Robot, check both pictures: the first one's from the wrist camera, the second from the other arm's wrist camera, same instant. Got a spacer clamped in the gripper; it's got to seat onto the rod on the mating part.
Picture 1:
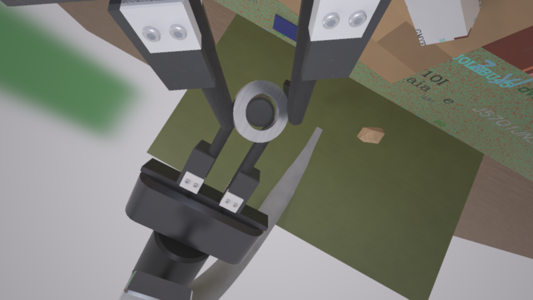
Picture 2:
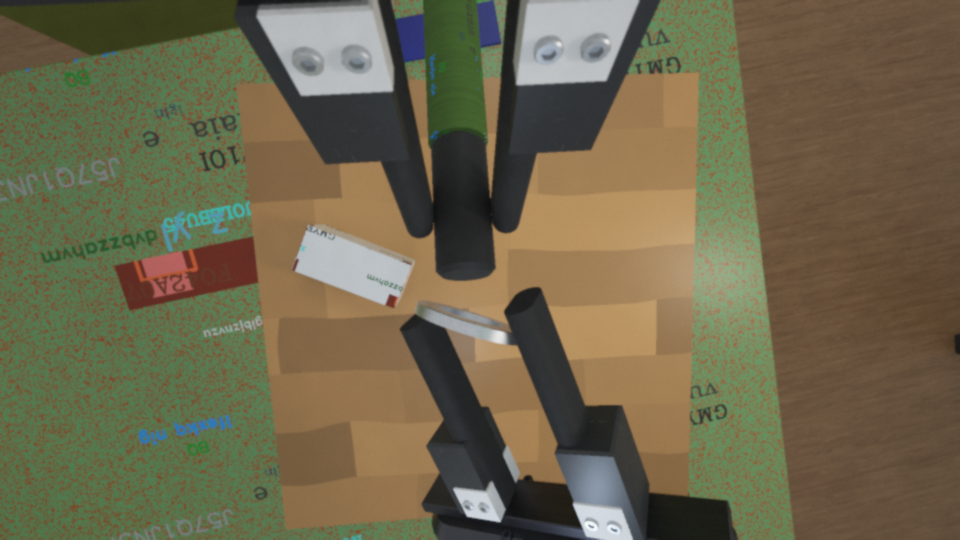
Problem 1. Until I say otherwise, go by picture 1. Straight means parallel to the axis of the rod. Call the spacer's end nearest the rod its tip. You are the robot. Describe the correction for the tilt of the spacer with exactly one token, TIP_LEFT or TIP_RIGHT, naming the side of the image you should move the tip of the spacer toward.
TIP_RIGHT
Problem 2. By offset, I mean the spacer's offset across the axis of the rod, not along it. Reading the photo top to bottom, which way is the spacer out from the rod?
Toward the top
